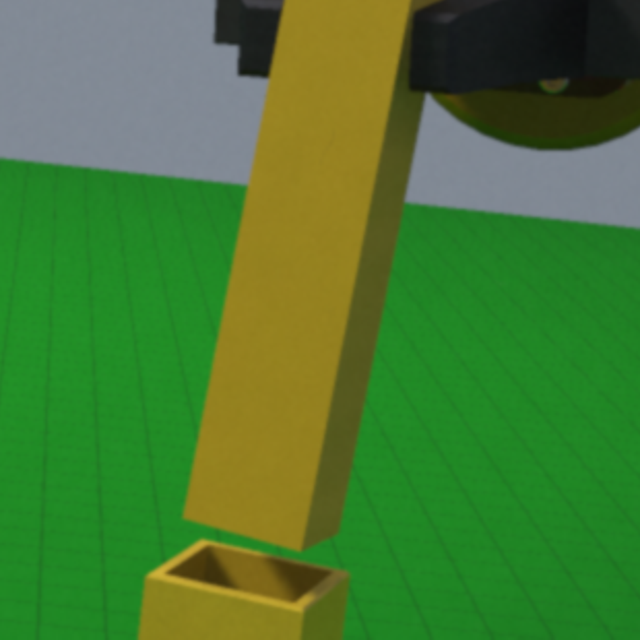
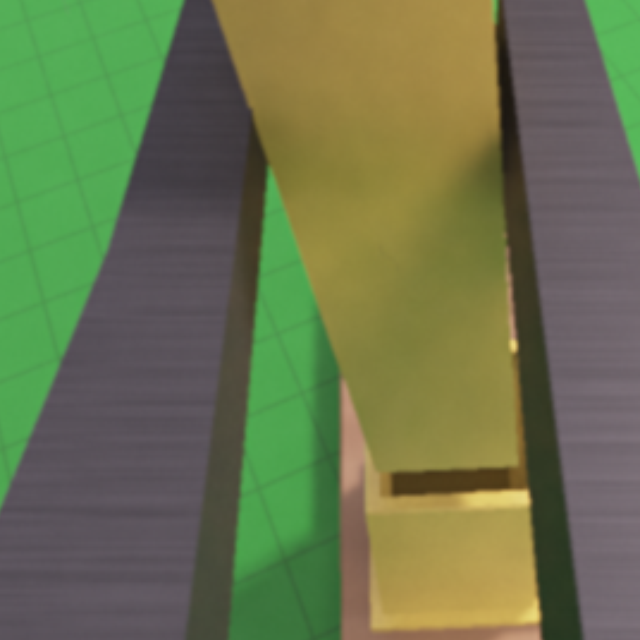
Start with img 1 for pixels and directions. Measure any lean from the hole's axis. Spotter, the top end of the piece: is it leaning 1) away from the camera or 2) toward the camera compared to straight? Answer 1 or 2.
1

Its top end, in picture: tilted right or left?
right

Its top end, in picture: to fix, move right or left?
left

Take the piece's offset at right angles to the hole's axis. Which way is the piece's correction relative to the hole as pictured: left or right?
Left

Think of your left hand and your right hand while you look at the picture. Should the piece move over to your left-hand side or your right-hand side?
It should move over to the left-hand side.
